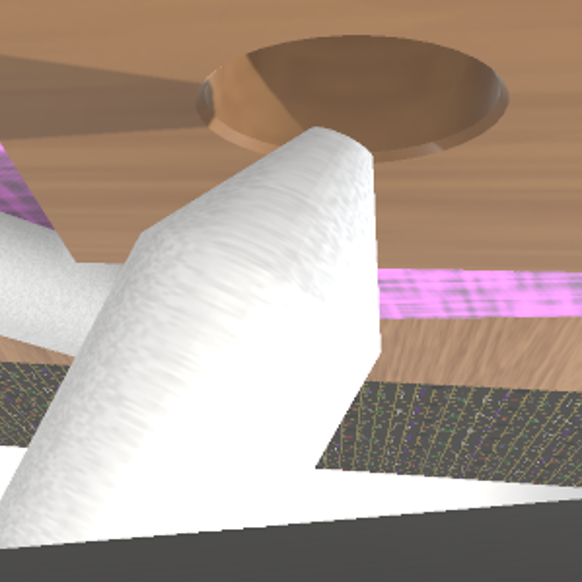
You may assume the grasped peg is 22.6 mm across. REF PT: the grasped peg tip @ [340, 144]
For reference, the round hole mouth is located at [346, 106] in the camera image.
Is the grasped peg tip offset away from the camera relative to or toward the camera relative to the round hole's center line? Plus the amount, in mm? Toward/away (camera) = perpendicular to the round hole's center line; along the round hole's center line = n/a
away, 1.2 mm

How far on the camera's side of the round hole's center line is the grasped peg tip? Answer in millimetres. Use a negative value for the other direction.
-1.2

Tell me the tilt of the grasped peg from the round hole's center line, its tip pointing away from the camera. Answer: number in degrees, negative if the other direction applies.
-6

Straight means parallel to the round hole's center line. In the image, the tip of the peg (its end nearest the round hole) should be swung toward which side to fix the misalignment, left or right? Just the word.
left
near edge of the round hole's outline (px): [355, 40]
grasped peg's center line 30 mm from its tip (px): [163, 466]
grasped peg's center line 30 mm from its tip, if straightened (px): [295, 500]
